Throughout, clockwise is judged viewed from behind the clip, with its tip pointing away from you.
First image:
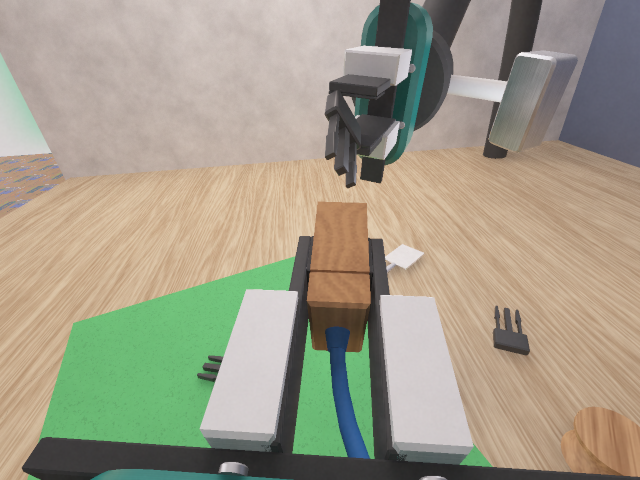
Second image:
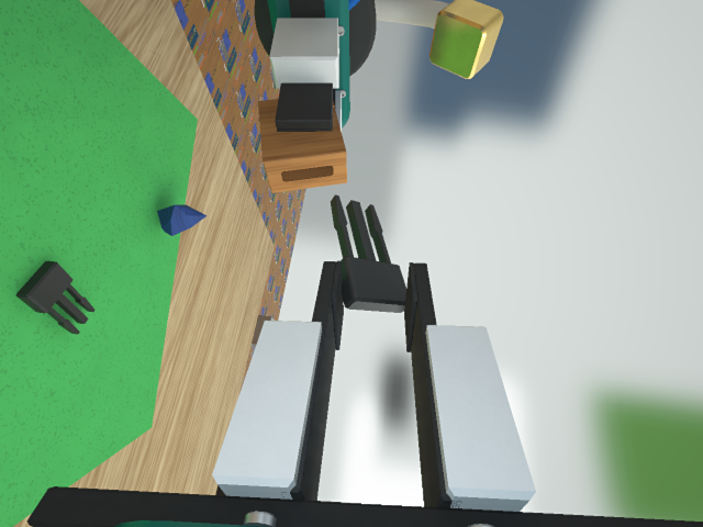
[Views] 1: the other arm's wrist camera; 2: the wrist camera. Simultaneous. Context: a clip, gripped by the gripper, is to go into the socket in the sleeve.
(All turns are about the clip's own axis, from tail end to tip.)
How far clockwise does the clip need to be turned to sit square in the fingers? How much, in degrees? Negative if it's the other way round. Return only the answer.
-33

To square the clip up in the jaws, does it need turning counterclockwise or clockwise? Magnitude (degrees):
33 degrees counterclockwise

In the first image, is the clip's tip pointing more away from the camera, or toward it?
Toward
